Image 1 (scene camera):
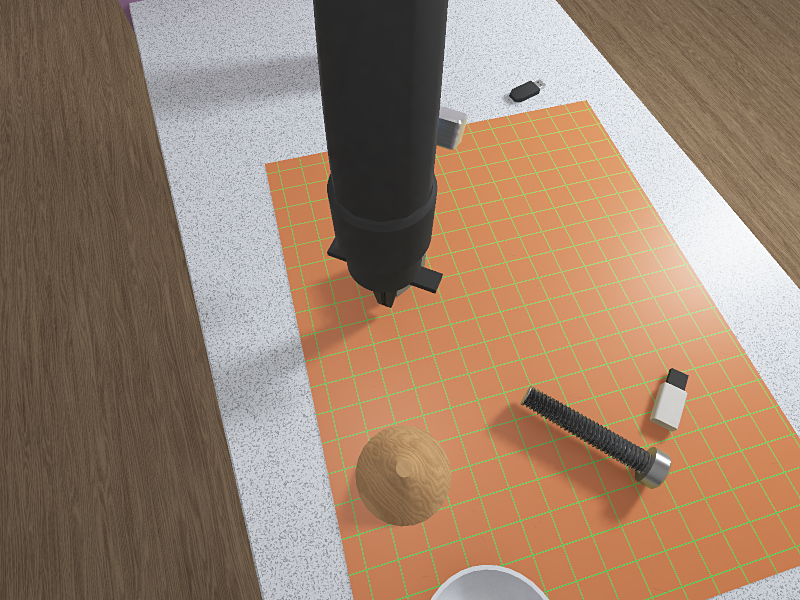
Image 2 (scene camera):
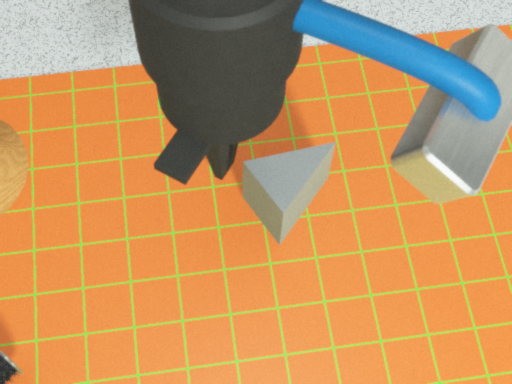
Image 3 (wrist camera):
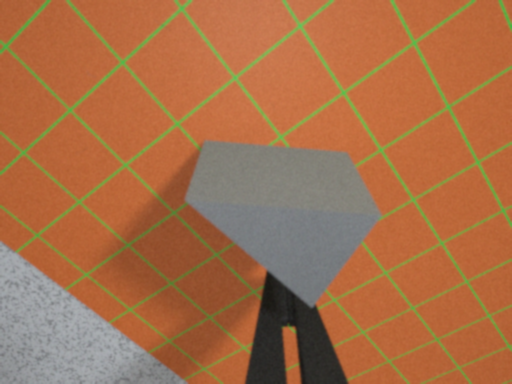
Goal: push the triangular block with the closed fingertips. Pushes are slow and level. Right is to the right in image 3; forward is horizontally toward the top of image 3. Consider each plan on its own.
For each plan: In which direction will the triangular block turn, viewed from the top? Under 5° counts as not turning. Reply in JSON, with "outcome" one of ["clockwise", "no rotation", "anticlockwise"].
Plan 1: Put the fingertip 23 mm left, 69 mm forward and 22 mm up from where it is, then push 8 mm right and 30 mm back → {"outcome": "anticlockwise"}
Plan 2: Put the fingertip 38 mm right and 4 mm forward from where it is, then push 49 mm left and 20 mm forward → {"outcome": "clockwise"}
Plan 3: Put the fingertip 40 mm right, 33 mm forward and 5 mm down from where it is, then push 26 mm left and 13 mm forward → {"outcome": "anticlockwise"}
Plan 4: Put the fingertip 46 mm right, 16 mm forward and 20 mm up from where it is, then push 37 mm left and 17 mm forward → {"outcome": "no rotation"}
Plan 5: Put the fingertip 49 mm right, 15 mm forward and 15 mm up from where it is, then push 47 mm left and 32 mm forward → {"outcome": "anticlockwise"}
